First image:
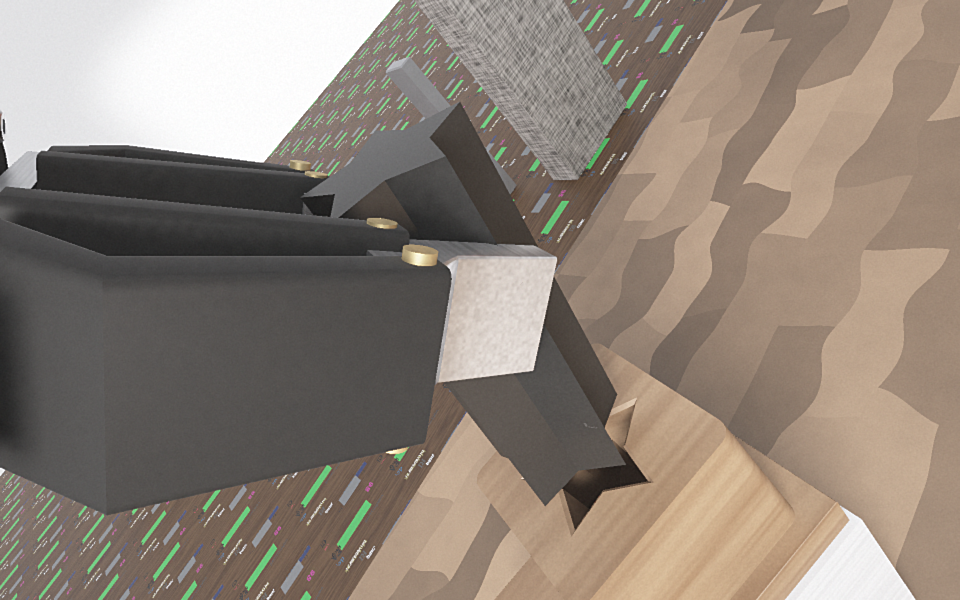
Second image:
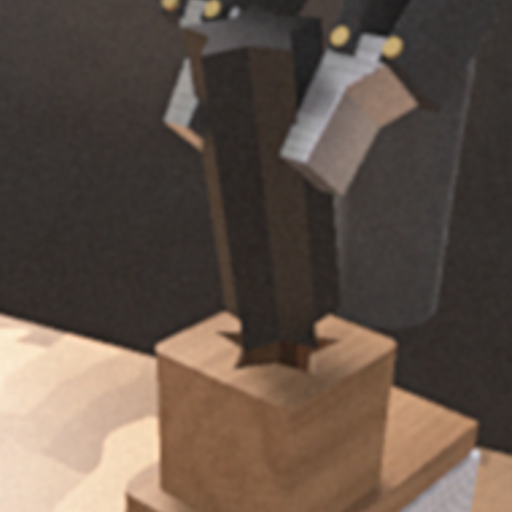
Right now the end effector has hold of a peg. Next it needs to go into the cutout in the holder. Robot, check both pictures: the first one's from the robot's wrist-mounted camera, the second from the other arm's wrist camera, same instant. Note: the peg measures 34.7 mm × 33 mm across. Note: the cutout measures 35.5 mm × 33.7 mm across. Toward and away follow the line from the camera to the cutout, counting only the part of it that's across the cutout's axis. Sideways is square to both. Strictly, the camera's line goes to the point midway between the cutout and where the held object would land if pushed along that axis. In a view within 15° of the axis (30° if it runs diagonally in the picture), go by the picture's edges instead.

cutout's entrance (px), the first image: (586, 457)
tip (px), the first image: (565, 440)
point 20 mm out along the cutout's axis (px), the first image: (544, 421)
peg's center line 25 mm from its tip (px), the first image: (524, 379)
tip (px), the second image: (283, 320)
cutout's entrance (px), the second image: (277, 345)
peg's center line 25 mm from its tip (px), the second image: (274, 247)
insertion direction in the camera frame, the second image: [-0.06, 0.84, 0.54]
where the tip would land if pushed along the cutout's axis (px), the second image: (281, 346)
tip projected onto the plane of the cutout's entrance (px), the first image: (582, 455)

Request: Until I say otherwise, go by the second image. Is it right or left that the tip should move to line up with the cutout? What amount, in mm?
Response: 1.2 mm left

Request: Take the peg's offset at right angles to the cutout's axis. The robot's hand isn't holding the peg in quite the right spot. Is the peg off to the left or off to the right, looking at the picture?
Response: It's off to the right.

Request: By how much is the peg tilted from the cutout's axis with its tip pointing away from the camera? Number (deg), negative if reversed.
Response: +8

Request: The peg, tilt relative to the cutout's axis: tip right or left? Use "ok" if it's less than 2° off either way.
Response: right

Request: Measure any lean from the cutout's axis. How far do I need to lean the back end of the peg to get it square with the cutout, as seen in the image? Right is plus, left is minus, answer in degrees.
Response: 7°
